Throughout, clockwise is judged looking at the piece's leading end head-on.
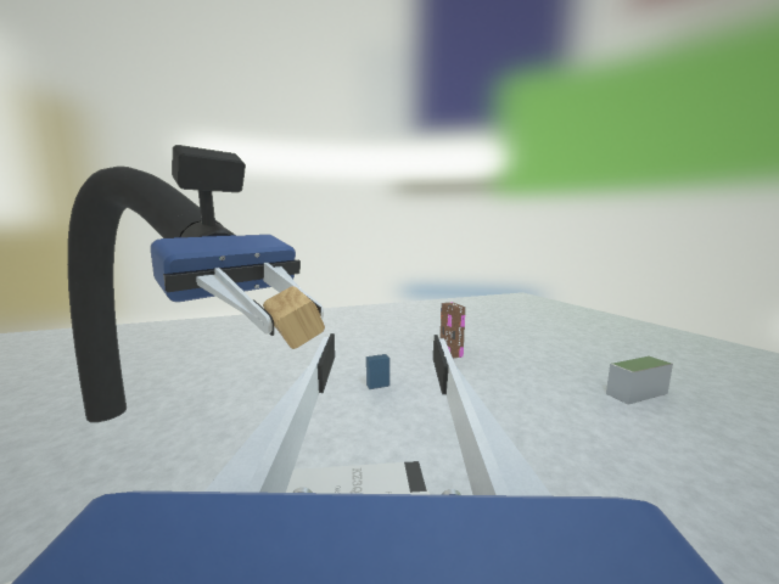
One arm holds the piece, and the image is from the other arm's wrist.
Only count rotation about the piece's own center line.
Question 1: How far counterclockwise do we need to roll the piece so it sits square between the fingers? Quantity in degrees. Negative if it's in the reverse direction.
-24.8

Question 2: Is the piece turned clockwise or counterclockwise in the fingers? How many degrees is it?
24.8 deg counterclockwise
